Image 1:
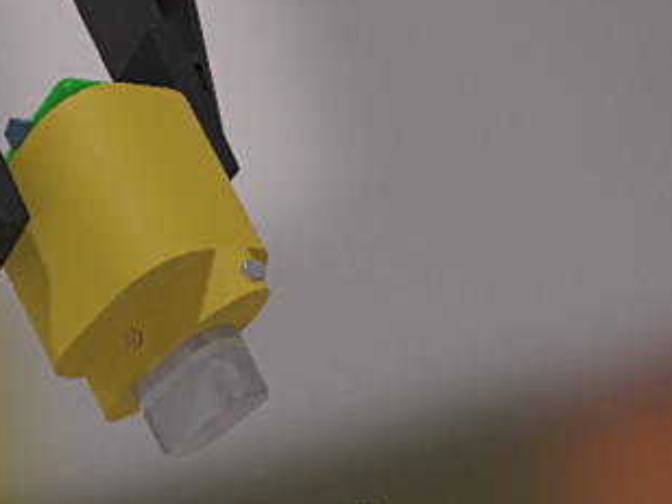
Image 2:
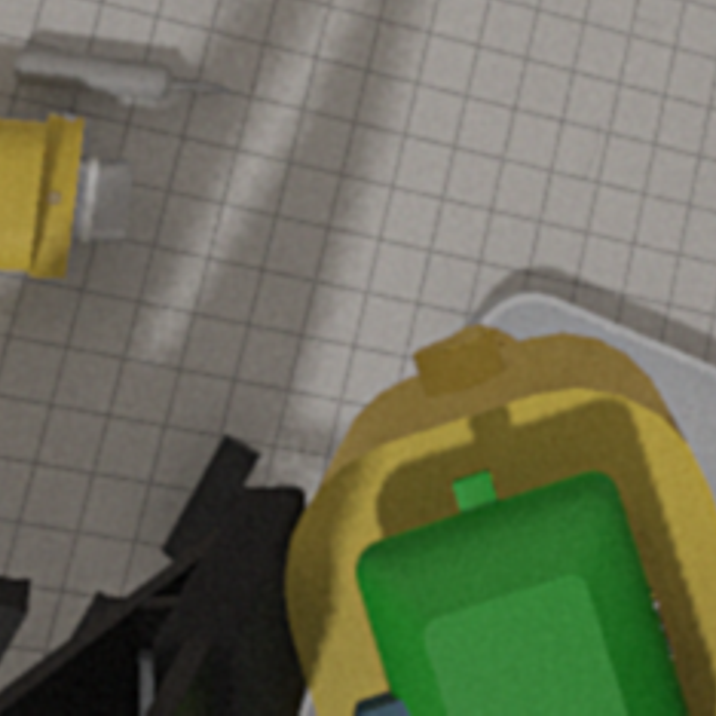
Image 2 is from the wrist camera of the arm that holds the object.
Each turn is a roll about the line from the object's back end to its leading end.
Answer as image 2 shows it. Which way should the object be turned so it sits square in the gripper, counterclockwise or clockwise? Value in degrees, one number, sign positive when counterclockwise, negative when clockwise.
-17

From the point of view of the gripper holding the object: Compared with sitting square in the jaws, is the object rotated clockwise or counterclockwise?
Counterclockwise

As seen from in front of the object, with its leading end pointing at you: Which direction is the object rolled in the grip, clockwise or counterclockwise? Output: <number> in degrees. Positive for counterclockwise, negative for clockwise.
-17

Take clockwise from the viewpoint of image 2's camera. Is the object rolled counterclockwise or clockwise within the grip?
Counterclockwise
